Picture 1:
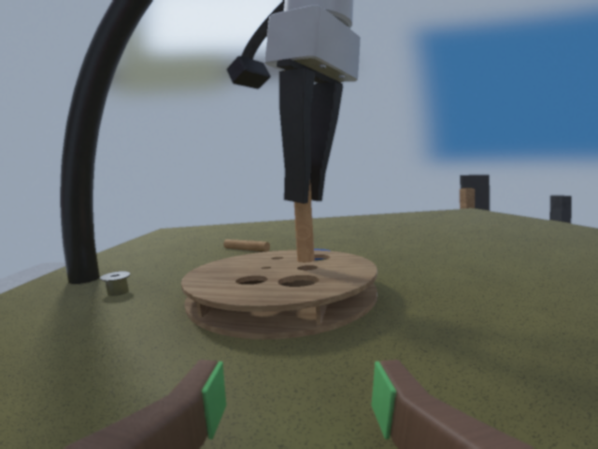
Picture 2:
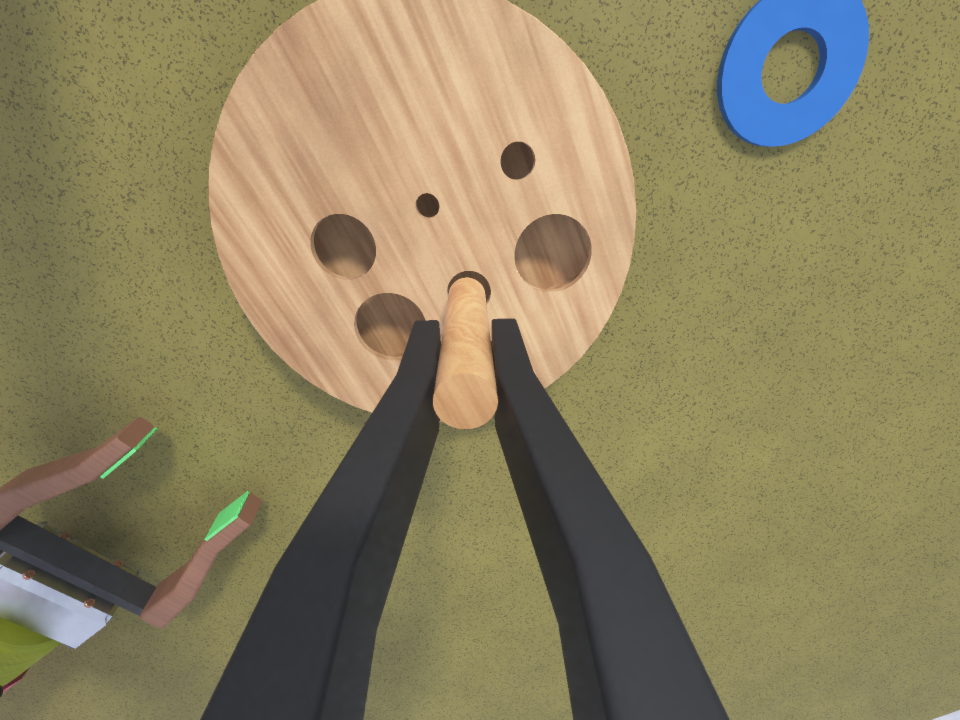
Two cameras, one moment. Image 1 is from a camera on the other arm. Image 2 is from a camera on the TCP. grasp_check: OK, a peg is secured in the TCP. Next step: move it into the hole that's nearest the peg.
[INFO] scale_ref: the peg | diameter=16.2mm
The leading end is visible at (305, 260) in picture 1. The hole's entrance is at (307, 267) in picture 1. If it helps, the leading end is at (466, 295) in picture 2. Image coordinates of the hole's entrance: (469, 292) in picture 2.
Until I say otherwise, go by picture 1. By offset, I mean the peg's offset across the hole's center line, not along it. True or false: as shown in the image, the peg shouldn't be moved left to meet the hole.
True
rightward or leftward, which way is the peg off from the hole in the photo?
leftward
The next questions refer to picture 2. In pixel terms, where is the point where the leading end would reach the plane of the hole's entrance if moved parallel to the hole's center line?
(467, 291)
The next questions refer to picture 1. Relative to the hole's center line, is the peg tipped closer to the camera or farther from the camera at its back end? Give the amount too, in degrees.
0°
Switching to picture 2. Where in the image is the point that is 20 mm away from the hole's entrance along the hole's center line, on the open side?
(468, 306)
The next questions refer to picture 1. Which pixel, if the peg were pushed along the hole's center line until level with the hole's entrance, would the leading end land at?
(306, 267)
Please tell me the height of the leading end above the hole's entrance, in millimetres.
7 mm
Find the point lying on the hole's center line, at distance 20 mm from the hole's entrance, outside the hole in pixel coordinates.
(306, 246)
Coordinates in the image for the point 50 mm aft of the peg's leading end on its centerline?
(302, 206)
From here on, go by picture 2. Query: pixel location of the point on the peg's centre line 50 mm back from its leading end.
(466, 339)
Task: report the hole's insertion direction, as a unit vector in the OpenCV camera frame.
[-0.02, -0.44, 0.90]
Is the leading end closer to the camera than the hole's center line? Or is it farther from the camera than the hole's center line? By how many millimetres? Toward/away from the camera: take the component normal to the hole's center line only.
closer, 1 mm
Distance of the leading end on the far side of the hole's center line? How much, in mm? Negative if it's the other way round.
-1
